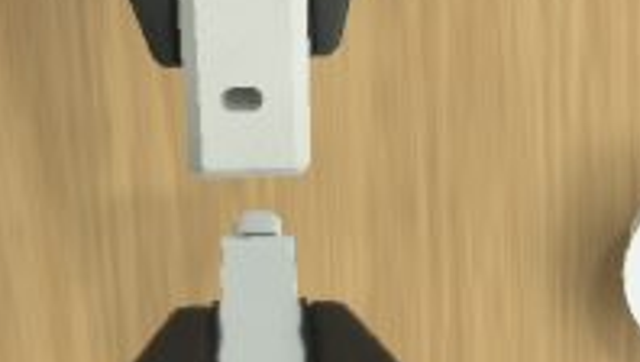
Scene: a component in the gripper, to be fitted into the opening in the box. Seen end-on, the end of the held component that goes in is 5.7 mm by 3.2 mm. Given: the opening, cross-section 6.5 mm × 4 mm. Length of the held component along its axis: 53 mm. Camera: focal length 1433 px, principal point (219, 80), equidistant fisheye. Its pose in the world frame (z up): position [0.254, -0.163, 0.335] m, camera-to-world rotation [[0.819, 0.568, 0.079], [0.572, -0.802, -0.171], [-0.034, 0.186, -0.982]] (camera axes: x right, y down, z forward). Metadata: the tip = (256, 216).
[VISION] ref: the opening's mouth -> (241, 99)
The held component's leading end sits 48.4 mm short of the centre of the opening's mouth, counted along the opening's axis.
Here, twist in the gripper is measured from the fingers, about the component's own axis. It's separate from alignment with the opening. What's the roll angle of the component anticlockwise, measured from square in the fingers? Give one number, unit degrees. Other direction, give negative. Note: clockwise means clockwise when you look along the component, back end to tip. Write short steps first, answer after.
Across its tip, its midline runs from (244, 216) to (269, 215)
Square in the fingers, that would run from (244, 216) to (269, 215)
So it's rolled about 0°
Answer: 0

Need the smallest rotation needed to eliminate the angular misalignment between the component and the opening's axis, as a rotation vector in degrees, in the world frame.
[0, 0, 0]

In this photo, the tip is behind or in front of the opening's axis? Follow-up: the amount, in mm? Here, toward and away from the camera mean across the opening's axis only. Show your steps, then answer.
Tip at (256, 216), opening at (241, 99)
Gap along the axis ≈ 48.4 mm
Pushed straight in, it lands at (251, 85)
Its miss has a component of 13.6 px toward the viewer
Scale that way ≈ 6.2 px/mm
Offset = 13.6 / 6.2 = 2.2 mm
Answer: 2.2 mm in front
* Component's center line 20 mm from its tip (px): (259, 292)
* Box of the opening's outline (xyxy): [220, 87, 262, 111]
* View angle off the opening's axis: 20 deg
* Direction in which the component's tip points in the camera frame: [0.01, -0.32, 0.95]
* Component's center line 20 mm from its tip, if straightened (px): (259, 292)
